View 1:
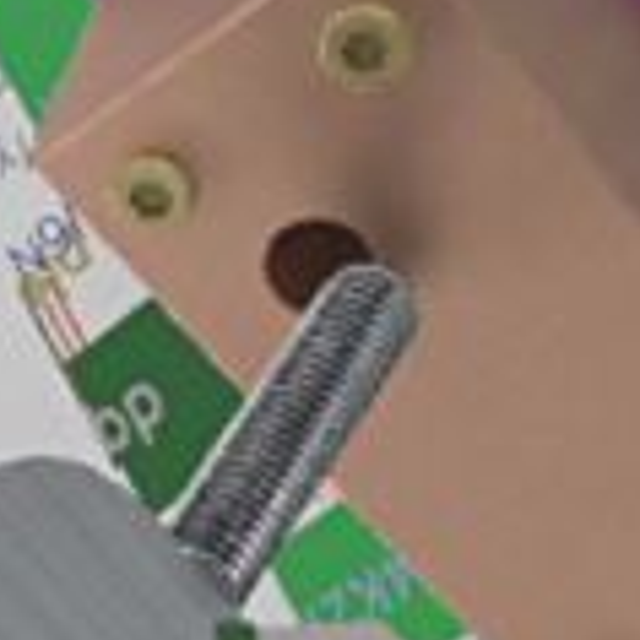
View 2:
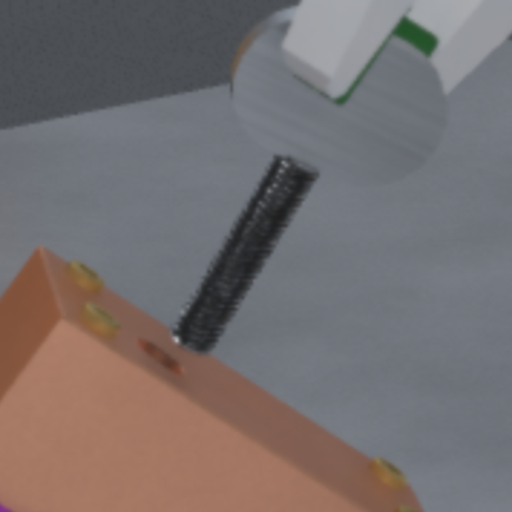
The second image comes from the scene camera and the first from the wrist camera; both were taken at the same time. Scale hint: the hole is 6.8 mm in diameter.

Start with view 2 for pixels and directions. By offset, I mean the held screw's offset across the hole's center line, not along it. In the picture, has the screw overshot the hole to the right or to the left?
It has overshot to the right.

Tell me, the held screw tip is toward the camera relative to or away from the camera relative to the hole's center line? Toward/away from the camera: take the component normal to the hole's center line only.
Away

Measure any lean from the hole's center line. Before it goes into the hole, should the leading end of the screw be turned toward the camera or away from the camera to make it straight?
toward

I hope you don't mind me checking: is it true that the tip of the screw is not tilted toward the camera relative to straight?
Yes

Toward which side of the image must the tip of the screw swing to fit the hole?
Left

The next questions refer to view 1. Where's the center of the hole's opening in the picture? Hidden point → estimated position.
[320, 270]

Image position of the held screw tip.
[373, 306]

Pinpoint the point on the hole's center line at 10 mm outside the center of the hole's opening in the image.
[294, 368]

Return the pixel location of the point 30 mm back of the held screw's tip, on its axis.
[167, 619]

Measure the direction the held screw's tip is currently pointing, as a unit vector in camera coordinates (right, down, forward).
[0.43, -0.66, 0.62]

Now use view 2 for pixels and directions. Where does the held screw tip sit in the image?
[189, 342]

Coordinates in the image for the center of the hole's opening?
[161, 357]

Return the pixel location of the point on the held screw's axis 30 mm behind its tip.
[312, 139]

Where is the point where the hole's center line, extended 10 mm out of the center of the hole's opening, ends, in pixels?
[210, 290]

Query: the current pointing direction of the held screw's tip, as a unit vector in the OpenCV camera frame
[-0.48, 0.80, 0.35]

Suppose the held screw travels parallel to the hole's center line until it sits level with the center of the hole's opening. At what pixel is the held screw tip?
[175, 360]

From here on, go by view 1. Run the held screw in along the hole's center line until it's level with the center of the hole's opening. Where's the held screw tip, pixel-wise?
[379, 279]

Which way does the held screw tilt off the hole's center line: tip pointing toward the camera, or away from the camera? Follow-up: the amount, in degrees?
Toward, 2.5°

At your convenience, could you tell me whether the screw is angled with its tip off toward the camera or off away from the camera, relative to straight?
Toward

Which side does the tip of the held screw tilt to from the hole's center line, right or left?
Right

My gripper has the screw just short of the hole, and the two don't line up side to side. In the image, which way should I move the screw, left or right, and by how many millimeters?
Left, 4 mm

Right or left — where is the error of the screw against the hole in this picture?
Right
